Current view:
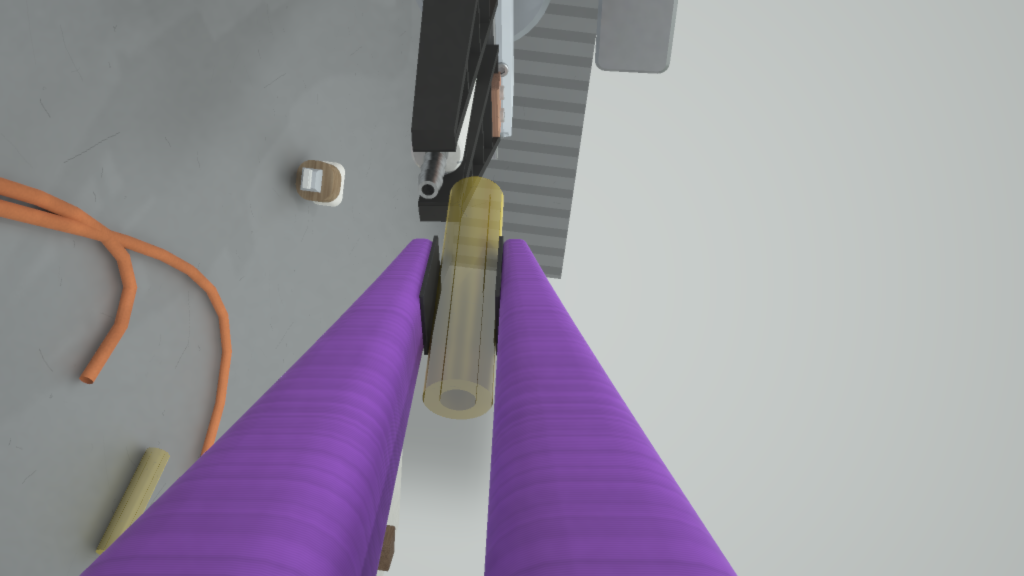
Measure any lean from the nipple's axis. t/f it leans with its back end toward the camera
false
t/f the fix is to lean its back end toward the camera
true
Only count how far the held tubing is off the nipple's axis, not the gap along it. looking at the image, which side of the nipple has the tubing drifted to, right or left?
right
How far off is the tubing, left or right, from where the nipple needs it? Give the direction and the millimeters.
9.8 mm right
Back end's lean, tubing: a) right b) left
a
